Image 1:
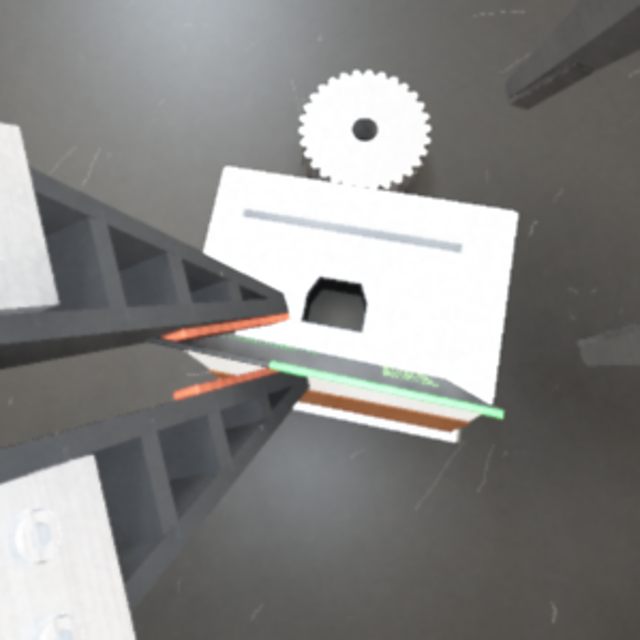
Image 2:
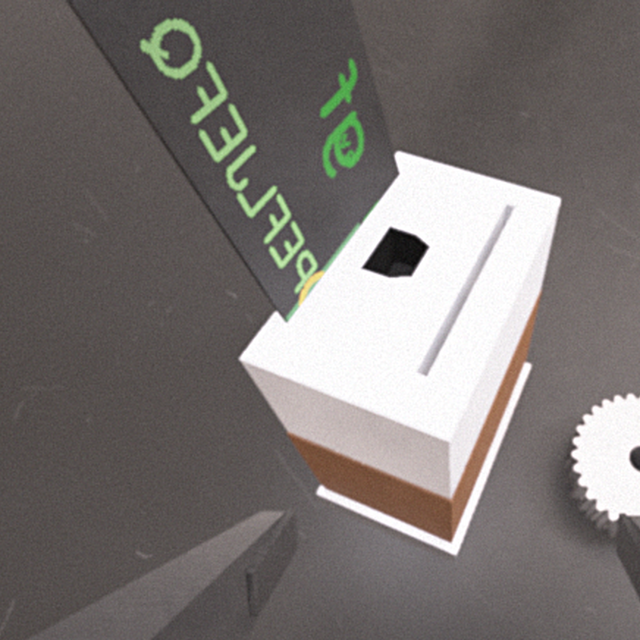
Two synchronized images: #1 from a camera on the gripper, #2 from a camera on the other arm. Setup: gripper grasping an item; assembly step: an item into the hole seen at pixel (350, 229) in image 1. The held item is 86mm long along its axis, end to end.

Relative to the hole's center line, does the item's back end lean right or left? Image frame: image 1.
left
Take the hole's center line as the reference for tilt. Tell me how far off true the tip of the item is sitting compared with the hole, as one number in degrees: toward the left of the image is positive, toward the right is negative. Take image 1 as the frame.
-2°
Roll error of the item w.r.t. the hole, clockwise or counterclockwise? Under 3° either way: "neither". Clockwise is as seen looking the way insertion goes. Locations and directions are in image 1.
neither
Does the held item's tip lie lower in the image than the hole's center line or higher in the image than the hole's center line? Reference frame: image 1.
lower
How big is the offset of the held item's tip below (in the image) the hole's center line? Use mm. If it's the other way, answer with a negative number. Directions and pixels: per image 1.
31.3
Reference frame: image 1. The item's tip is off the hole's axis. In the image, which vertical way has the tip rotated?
Up
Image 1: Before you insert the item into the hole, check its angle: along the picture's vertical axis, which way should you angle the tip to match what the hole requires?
Down
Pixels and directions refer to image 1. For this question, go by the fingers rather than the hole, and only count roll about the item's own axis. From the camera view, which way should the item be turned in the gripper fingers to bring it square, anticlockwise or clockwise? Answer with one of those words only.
anticlockwise
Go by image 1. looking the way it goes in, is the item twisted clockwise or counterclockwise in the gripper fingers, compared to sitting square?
clockwise
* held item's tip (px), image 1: (331, 355)
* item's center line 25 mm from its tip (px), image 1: (322, 357)
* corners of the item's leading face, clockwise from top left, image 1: (228, 331), (439, 376), (439, 380), (227, 335)
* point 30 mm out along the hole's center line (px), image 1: (348, 184)
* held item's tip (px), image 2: (349, 241)
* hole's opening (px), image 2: (471, 278)
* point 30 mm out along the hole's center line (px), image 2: (475, 173)
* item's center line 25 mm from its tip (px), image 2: (309, 150)
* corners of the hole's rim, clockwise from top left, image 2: (505, 201), (516, 204), (427, 375), (414, 371)
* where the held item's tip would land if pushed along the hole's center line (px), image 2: (349, 242)
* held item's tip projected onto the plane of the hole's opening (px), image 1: (331, 355)
